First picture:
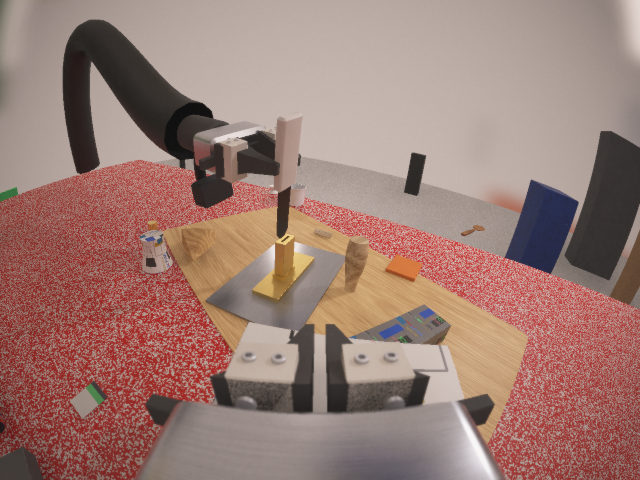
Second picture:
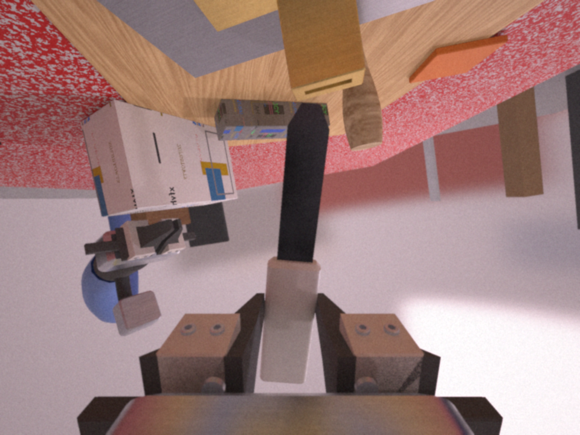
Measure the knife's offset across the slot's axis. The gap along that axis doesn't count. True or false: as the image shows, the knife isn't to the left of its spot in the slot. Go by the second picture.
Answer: False

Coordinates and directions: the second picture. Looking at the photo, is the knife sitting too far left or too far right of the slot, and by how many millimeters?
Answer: Too far left, 6.5 mm

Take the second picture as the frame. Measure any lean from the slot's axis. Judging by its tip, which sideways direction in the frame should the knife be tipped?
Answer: Left

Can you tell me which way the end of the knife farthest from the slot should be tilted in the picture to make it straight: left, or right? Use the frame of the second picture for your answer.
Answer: Right

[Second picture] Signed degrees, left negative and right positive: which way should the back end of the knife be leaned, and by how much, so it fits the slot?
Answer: +16°

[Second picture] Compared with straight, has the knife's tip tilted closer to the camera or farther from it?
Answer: Closer to the camera.

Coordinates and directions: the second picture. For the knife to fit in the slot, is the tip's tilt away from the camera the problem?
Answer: No

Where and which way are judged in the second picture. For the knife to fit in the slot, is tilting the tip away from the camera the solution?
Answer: Yes
